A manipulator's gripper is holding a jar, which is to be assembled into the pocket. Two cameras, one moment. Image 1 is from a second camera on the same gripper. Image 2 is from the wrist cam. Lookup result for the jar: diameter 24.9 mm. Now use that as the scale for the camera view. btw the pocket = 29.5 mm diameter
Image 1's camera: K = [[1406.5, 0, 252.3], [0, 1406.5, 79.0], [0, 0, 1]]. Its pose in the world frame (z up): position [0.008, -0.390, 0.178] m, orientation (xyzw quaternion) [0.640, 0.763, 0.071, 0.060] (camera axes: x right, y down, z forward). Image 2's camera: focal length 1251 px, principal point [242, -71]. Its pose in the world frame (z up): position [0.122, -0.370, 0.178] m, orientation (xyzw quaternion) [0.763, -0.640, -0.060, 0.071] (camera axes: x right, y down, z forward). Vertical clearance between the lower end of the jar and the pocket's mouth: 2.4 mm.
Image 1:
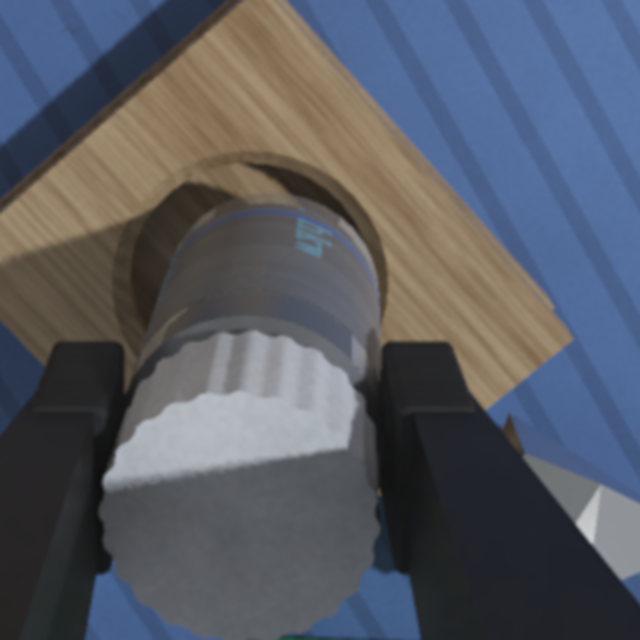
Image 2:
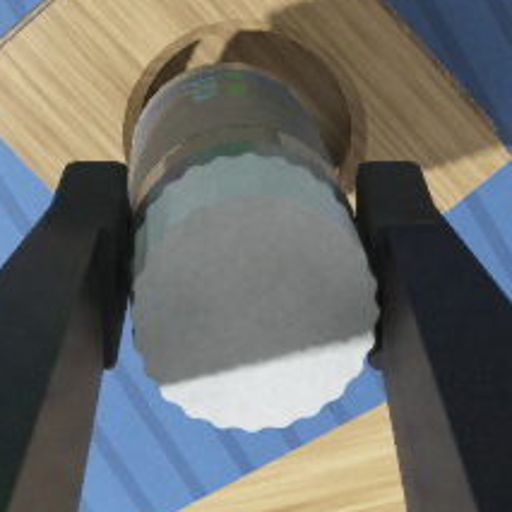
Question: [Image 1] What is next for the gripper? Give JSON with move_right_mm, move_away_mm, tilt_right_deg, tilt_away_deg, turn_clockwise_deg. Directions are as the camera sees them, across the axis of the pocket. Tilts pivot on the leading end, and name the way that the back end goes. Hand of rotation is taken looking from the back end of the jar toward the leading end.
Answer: {"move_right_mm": -2.8, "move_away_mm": 0.6, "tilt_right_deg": 4, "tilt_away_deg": -3, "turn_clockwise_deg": 0}
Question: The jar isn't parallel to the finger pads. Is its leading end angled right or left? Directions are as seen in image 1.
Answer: right
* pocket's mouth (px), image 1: [250, 285]
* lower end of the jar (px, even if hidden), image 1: [273, 286]
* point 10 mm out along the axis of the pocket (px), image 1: [249, 314]
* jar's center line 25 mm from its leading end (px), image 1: [259, 380]
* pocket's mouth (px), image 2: [244, 137]
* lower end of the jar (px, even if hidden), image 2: [224, 148]
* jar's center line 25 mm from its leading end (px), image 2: [236, 214]
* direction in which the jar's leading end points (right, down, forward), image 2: [-0.07, -0.13, 0.99]
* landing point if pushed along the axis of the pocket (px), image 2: [224, 142]
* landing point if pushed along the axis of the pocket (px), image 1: [273, 280]
